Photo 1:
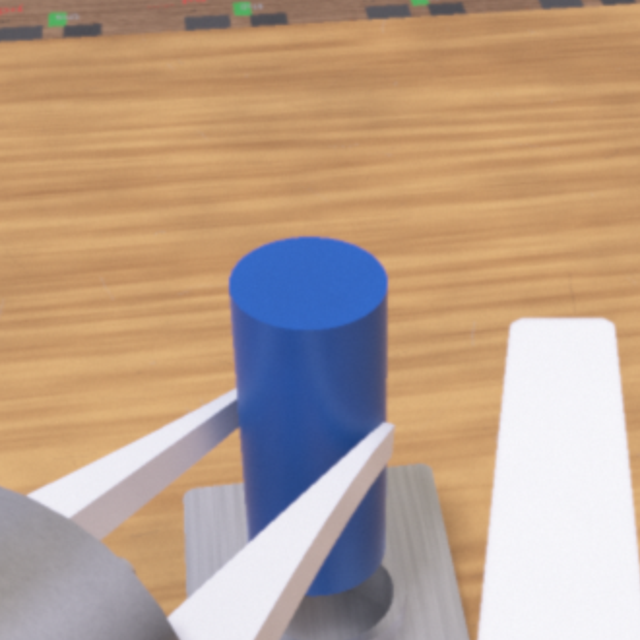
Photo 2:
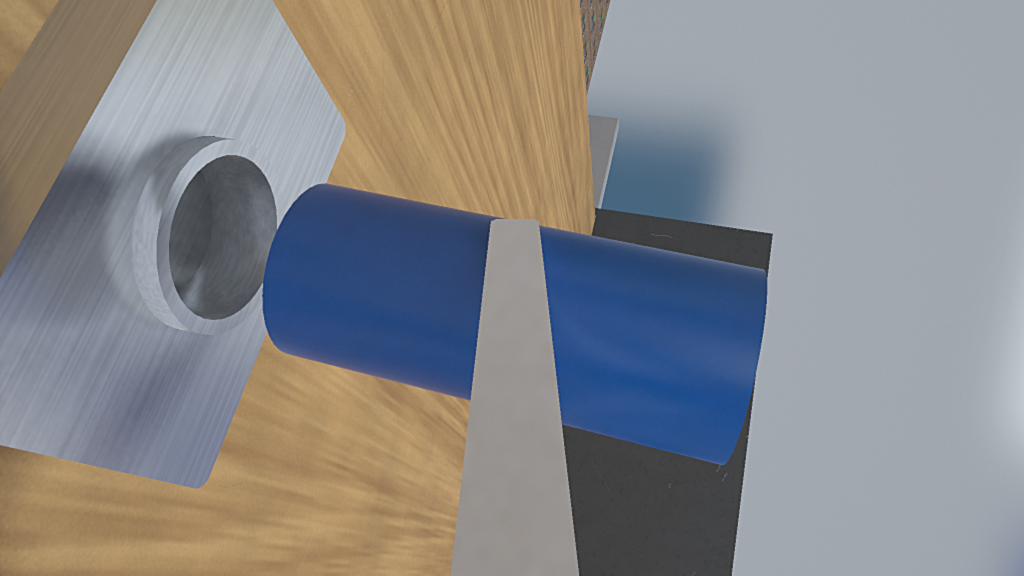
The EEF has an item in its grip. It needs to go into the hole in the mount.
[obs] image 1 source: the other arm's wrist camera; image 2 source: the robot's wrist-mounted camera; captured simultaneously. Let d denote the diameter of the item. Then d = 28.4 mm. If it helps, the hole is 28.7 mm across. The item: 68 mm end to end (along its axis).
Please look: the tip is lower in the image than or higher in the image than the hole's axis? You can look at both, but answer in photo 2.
lower
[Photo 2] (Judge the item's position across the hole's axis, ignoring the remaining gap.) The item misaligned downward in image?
Yes
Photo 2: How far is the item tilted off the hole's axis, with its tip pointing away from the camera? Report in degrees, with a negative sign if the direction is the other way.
-1
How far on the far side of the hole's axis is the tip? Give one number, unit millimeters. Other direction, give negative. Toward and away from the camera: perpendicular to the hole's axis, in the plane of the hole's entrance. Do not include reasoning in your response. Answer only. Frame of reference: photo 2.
-2.6
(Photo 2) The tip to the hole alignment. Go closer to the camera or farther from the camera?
farther
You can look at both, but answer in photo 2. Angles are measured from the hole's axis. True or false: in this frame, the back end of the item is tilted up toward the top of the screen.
False
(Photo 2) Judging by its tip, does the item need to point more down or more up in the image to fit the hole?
down
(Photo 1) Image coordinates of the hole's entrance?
(328, 593)
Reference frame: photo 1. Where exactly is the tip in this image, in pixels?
(317, 545)
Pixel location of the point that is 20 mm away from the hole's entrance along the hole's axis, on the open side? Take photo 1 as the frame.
(322, 527)
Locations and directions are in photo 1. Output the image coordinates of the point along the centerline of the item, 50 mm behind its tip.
(311, 359)
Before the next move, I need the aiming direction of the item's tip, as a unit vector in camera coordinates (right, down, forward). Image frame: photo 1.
[-0.08, 0.76, 0.64]
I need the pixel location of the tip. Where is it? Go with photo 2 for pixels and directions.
(313, 269)
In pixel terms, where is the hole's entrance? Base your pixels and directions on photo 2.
(229, 238)
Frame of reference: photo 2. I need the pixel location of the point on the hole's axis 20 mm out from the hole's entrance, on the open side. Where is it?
(333, 256)
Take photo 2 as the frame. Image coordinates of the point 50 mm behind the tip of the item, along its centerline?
(616, 337)
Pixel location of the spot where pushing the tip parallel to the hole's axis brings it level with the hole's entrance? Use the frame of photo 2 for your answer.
(216, 251)
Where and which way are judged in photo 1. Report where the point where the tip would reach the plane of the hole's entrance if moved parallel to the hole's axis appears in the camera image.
(322, 605)
